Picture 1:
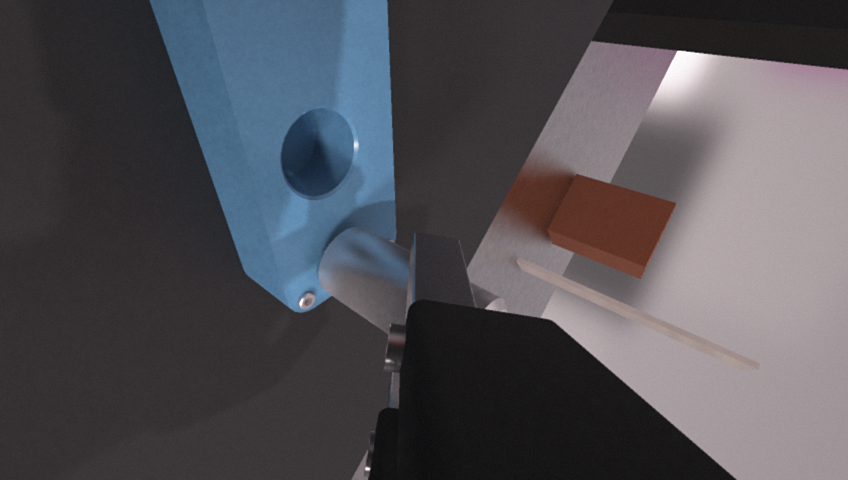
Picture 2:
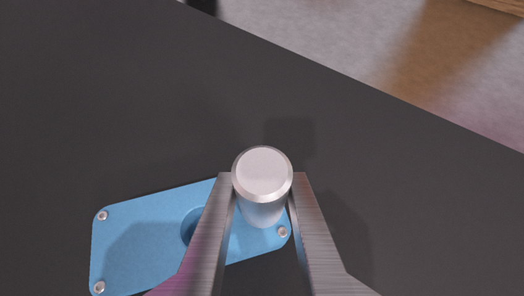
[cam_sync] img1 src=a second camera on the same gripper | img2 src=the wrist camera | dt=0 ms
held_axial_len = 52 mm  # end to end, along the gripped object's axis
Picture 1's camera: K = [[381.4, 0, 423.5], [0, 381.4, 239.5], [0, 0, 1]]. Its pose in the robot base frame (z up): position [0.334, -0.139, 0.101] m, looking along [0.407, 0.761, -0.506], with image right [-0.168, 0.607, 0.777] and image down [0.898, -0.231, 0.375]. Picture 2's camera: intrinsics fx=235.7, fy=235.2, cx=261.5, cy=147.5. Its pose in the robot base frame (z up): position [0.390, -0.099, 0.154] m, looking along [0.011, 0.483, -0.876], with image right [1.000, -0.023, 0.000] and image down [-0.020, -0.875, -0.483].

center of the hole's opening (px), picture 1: [322, 154]
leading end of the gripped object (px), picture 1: [344, 258]
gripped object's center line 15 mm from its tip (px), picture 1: [379, 279]
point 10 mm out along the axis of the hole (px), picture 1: [349, 165]
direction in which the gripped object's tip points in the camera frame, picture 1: [-0.78, -0.38, 0.51]
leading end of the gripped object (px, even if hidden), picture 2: [262, 207]
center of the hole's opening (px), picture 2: [201, 227]
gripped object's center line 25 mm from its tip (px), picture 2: [261, 193]
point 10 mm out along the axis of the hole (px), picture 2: [196, 223]
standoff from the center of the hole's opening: 1 mm
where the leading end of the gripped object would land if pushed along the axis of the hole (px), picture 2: [262, 208]
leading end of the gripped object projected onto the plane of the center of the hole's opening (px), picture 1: [341, 256]

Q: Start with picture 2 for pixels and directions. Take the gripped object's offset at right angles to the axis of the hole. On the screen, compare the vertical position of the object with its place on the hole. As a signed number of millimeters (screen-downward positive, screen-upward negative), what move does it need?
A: +10 mm

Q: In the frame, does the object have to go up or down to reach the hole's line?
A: It has to go down in the frame.

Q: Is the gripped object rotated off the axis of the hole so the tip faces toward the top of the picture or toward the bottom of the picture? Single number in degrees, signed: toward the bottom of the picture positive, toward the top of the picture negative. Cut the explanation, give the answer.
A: 0

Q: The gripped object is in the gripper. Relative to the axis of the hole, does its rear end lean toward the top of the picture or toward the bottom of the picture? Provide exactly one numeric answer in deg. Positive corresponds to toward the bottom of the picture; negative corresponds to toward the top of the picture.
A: 0

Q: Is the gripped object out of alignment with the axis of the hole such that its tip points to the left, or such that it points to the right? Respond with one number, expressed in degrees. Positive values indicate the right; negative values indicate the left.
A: 0

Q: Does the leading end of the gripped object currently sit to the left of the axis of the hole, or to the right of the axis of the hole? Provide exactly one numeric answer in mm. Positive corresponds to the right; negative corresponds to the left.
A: 32

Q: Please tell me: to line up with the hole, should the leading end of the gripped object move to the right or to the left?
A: left
